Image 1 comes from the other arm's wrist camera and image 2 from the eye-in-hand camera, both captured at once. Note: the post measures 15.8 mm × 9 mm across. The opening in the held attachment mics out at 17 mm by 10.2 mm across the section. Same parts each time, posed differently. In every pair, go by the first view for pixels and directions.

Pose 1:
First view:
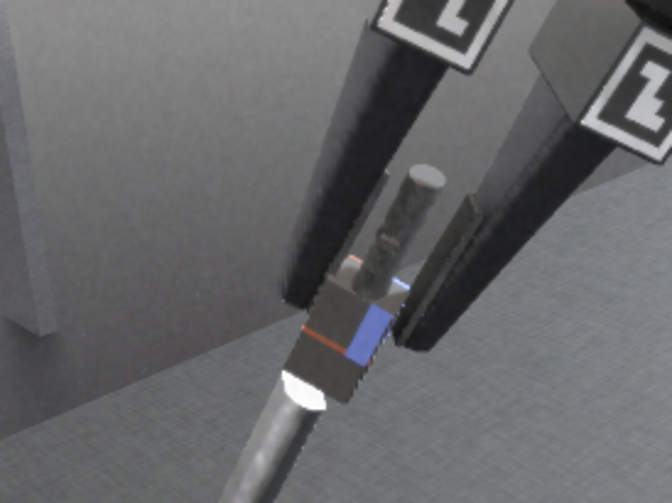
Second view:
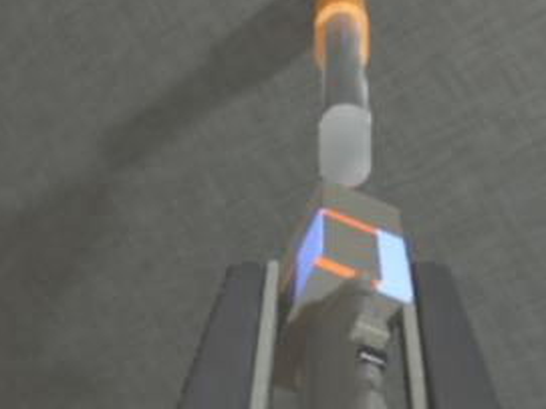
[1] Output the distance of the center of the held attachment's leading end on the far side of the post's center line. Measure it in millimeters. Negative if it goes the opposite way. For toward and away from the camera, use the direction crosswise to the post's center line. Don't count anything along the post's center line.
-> -11.7

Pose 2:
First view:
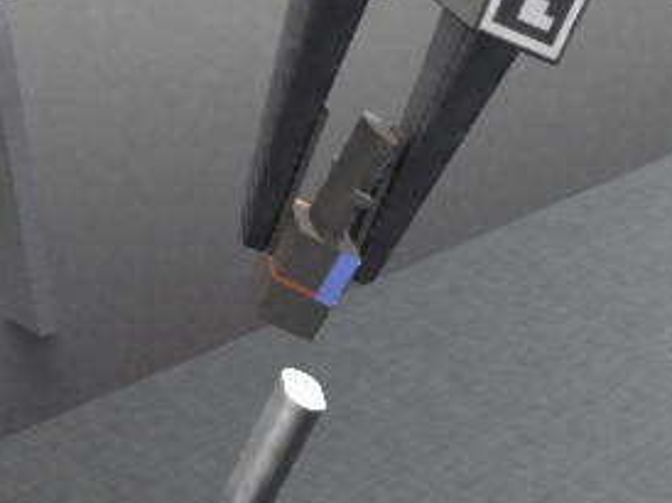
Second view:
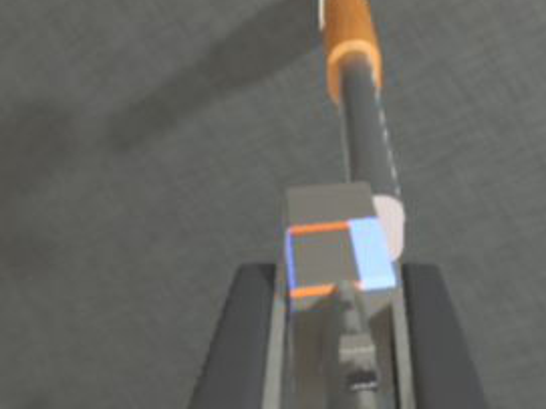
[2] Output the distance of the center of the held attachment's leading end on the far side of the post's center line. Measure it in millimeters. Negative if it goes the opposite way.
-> 5.9

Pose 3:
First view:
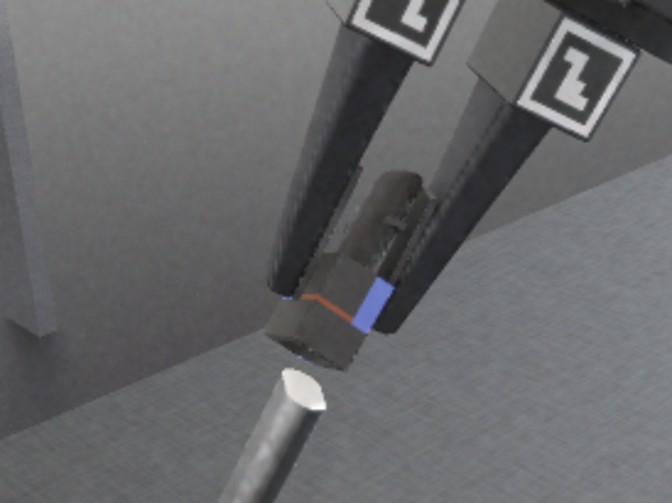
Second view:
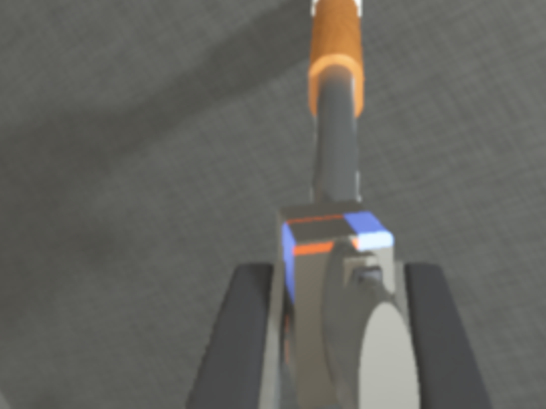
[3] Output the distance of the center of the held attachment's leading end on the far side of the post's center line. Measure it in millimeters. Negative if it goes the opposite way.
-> 3.6

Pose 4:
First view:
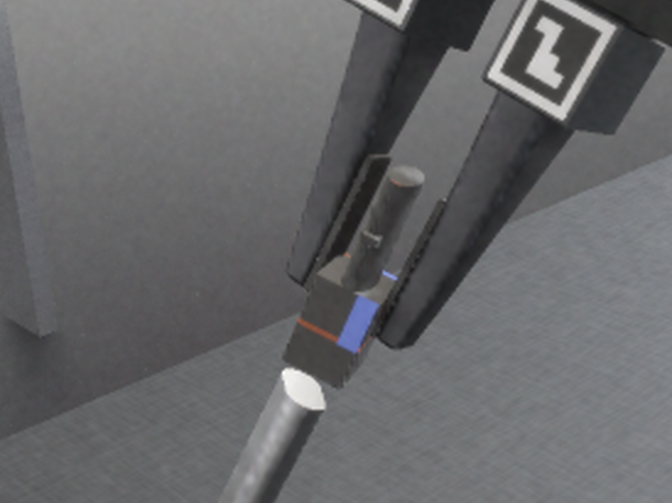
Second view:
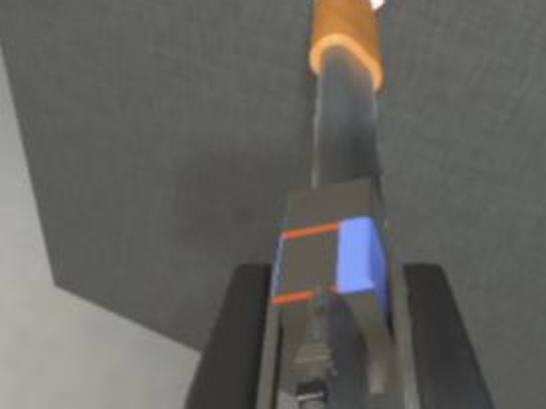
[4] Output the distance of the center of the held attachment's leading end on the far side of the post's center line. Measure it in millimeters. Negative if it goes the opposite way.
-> 4.6

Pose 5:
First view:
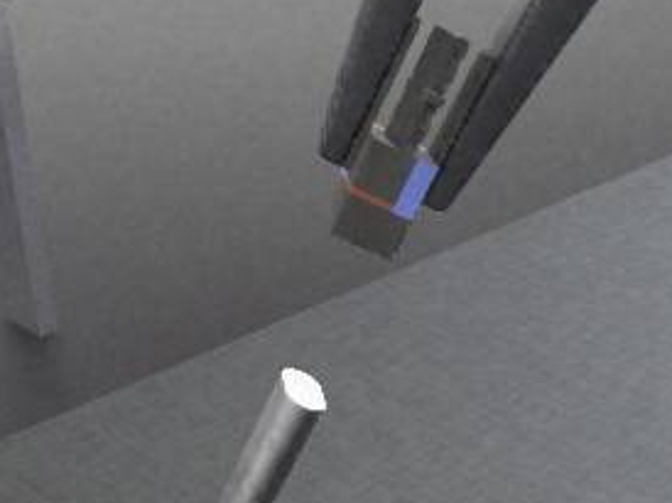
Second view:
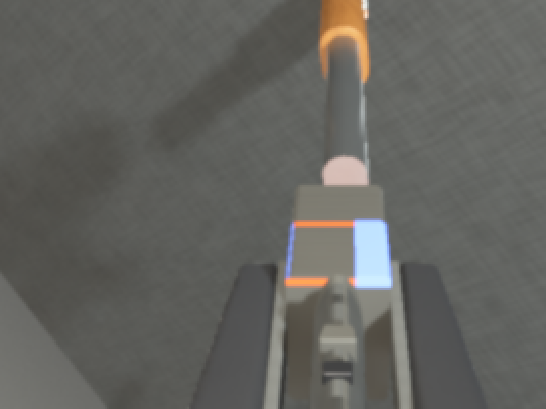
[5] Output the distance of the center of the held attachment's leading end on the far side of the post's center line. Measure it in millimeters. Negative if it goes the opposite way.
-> 13.5
